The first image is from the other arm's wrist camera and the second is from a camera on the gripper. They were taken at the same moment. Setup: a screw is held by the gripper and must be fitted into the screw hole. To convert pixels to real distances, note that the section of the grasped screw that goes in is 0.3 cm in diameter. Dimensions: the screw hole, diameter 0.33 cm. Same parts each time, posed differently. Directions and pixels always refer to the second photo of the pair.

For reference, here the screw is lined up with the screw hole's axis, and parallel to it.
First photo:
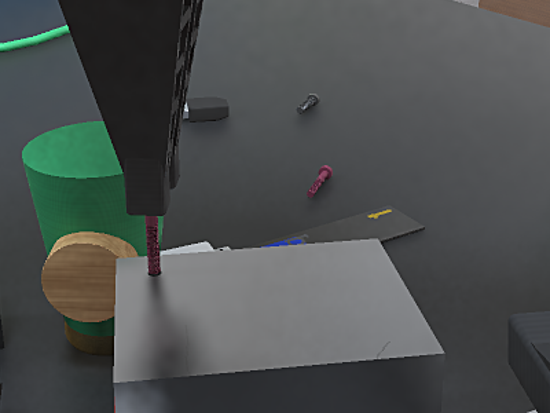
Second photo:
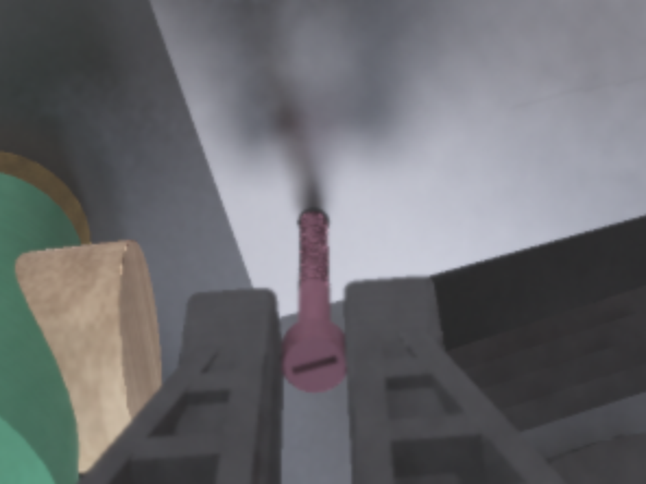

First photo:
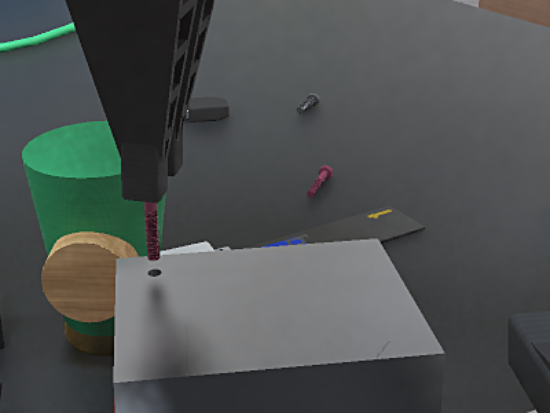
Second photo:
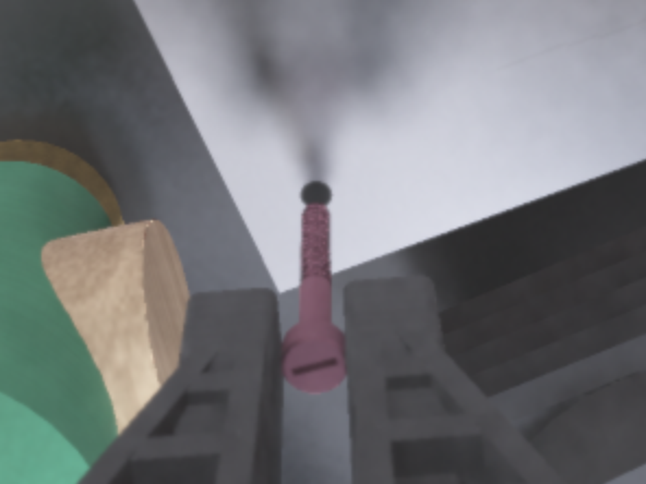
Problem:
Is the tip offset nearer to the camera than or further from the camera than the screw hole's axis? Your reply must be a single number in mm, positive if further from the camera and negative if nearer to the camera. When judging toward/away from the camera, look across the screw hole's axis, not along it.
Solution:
0.0
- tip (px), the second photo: [316, 215]

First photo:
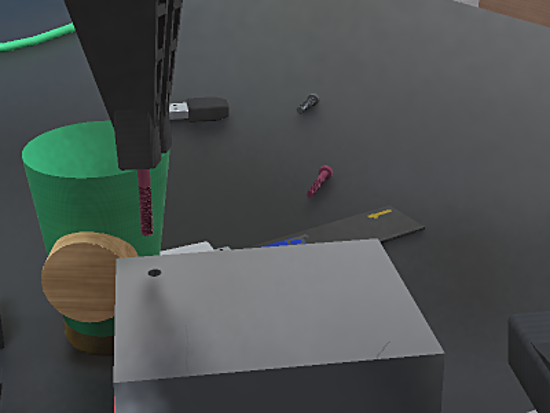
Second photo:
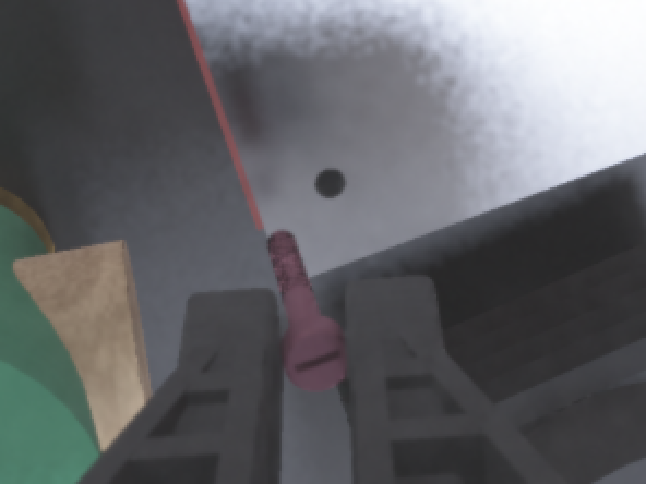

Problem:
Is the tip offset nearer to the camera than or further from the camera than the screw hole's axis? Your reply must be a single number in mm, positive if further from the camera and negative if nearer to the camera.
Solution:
1.0
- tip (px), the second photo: [281, 243]

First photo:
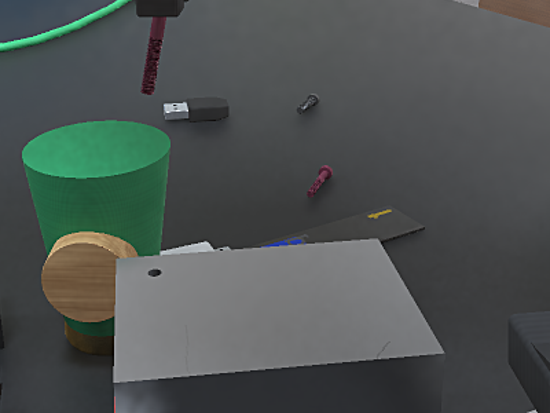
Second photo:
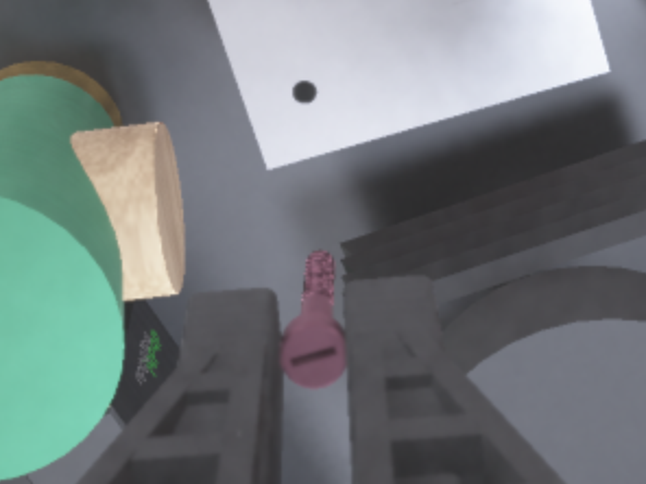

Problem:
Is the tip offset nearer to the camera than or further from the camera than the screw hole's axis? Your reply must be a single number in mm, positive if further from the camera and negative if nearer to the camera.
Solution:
-1.2
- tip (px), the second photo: [320, 264]
